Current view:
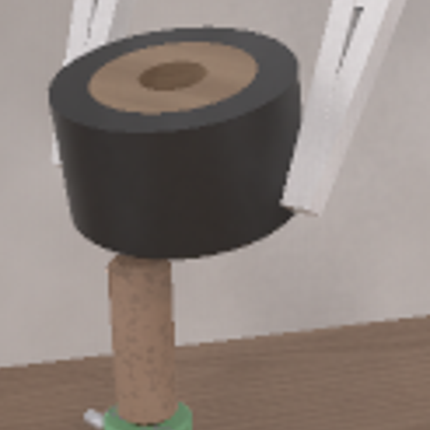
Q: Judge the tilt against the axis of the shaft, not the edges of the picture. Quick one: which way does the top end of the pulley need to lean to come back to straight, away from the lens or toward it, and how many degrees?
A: Away from the lens, 7.2°
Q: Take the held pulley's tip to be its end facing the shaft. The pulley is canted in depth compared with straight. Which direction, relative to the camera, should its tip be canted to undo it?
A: Toward the camera
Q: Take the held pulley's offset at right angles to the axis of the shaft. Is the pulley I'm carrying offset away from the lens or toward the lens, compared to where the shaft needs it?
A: It's offset away from the lens.
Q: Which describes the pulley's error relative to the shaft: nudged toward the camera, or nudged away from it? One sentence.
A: It's nudged away from the camera.
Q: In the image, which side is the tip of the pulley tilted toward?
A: Right
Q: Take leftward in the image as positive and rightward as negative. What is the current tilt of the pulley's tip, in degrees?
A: -5.1°
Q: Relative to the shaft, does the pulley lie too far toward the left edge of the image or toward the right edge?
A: It lies too far toward the right edge.
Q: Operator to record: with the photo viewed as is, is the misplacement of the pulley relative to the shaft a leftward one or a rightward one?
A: Rightward
